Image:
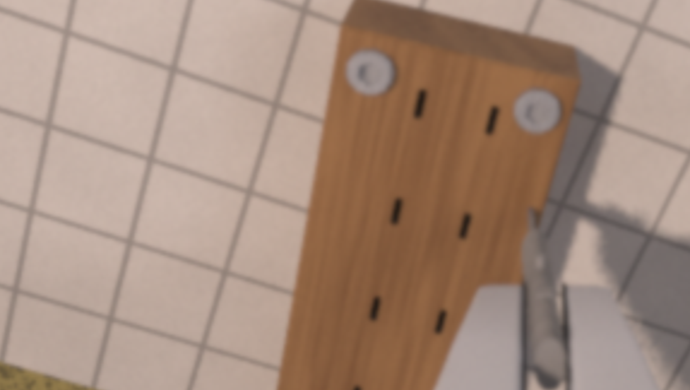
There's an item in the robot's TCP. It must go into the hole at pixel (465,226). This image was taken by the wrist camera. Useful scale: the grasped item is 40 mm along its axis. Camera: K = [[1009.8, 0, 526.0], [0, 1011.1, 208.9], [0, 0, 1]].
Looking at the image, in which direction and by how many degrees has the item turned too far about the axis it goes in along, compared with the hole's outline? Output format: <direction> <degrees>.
counterclockwise 14
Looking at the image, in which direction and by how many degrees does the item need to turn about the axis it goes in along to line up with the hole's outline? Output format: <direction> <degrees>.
clockwise 14
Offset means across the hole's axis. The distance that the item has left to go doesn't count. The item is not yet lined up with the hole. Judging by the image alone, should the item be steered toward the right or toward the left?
Toward the left
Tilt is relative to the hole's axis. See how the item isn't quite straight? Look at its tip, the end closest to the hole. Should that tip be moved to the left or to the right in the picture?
Right
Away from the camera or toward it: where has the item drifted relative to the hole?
Toward it
